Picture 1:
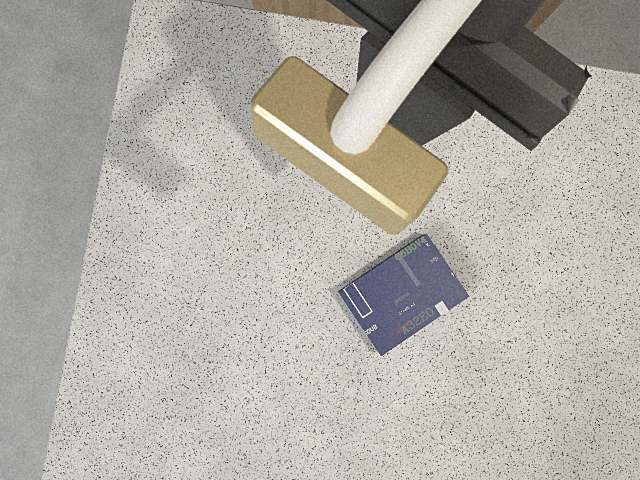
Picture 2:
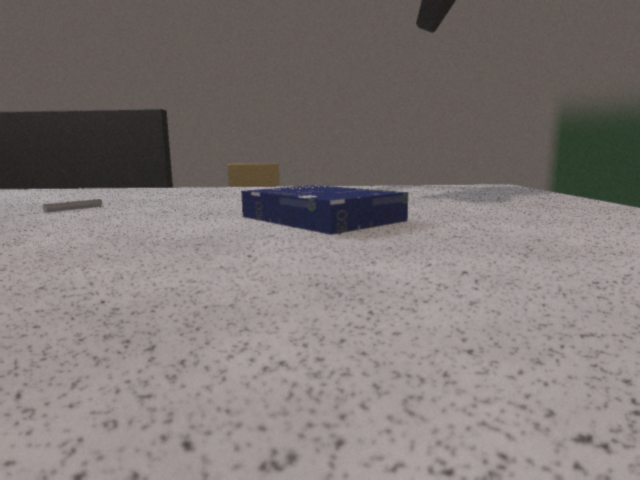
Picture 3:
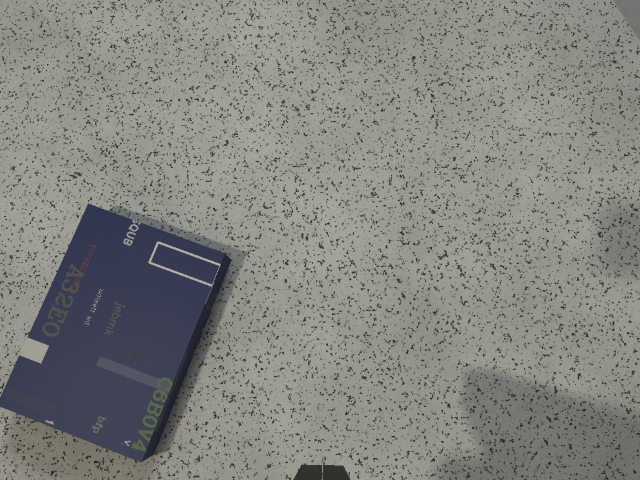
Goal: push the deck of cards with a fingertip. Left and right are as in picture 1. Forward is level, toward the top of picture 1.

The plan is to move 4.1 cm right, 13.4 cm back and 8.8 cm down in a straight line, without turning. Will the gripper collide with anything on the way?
No
